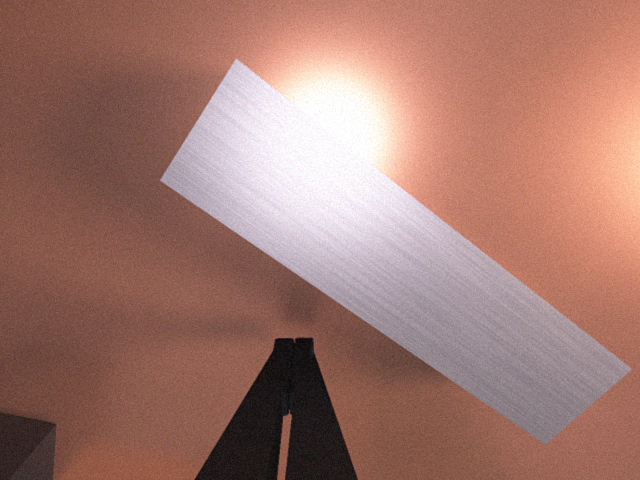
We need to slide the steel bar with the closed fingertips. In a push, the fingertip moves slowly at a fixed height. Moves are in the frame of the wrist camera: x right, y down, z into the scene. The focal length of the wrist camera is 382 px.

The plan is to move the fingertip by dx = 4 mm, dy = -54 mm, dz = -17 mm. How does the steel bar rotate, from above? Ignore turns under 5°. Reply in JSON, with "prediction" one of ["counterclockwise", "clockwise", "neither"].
{"prediction": "clockwise"}
